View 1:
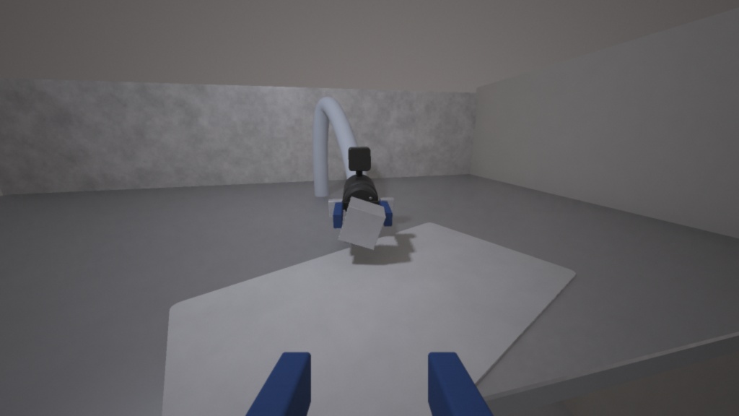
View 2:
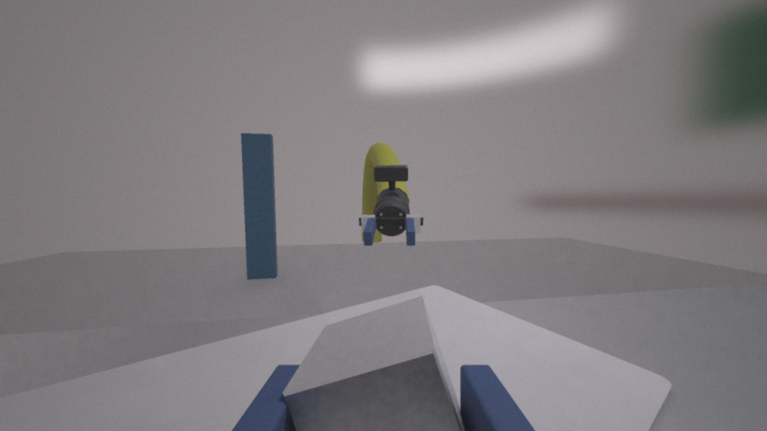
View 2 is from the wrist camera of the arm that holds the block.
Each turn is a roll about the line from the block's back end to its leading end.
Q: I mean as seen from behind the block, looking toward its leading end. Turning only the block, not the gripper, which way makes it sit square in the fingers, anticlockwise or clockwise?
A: clockwise

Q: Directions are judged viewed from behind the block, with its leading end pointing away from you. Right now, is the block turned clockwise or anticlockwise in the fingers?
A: anticlockwise

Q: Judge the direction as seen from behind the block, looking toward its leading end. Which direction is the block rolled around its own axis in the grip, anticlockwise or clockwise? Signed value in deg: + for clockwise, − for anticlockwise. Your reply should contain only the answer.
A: -19

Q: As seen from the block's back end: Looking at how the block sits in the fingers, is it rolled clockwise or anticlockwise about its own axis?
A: anticlockwise
